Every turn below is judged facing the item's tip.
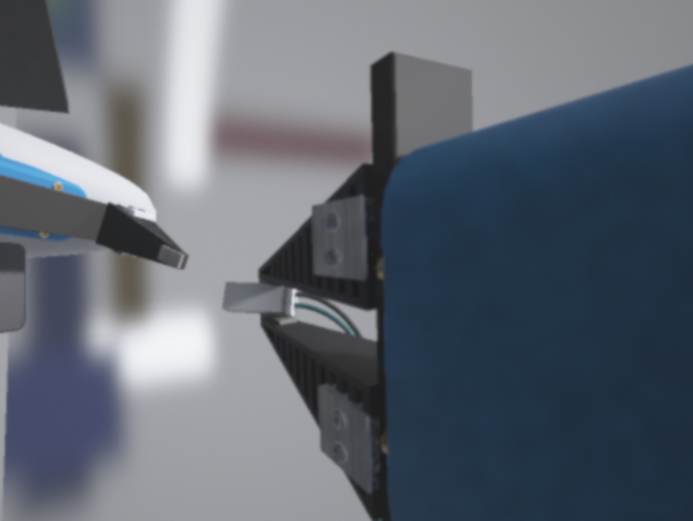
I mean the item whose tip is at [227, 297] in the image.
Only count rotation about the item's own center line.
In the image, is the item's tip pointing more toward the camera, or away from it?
away
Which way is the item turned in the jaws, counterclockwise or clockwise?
counterclockwise
